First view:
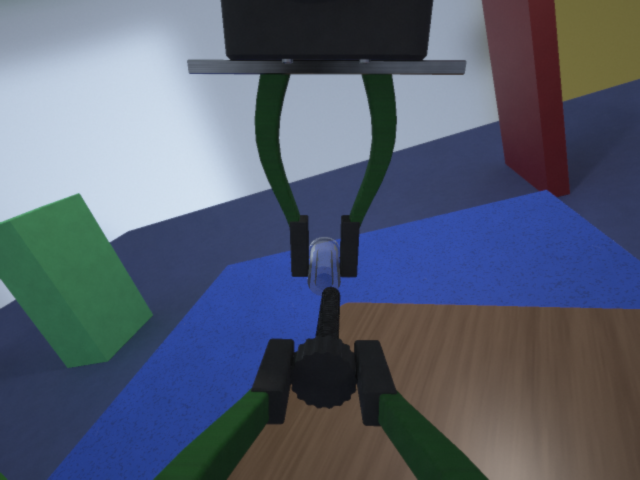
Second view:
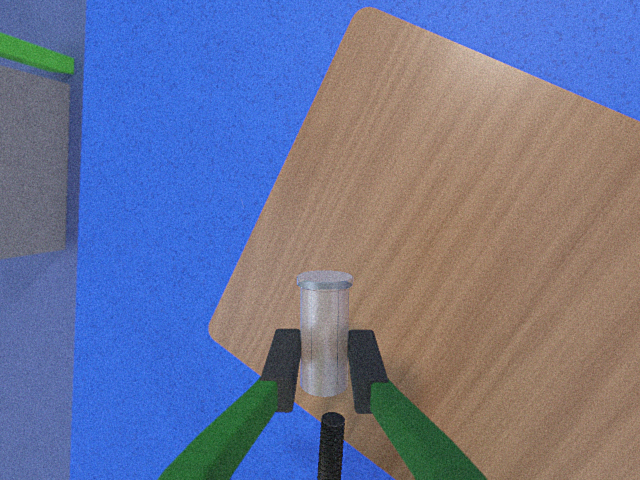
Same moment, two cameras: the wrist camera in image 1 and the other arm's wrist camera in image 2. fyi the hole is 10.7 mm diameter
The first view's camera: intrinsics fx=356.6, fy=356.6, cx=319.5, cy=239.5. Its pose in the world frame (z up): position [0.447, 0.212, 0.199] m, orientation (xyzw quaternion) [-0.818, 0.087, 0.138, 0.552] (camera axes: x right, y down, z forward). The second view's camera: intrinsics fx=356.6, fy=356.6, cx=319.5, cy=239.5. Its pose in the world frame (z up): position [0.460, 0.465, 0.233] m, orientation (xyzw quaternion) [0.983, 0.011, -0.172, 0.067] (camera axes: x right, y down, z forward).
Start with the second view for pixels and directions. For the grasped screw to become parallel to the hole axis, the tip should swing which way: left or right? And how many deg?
left, 3°
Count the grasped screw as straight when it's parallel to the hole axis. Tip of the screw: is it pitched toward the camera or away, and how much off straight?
Away, 3°
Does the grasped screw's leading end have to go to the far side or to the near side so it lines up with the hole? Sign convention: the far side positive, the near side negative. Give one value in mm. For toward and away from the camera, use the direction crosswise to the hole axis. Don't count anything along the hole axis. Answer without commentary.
-0.1
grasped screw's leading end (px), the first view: (331, 294)
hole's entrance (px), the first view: (324, 281)
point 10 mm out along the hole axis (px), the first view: (324, 290)
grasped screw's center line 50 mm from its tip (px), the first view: (325, 352)
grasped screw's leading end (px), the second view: (333, 418)
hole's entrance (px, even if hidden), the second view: (324, 383)
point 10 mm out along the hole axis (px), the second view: (323, 407)
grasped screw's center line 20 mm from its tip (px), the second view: (330, 465)
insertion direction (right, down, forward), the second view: [0.01, -0.99, -0.11]
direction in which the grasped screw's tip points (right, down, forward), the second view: [0.06, -1.00, -0.07]
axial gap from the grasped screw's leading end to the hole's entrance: 14.5 mm
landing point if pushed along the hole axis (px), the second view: (333, 383)
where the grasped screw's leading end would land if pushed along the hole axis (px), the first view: (330, 281)
